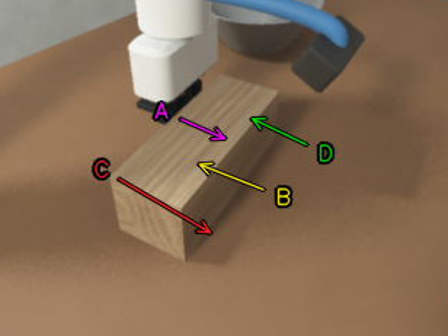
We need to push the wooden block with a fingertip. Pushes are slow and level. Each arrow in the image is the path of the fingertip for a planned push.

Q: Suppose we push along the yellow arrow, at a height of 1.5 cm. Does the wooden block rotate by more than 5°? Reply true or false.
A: false
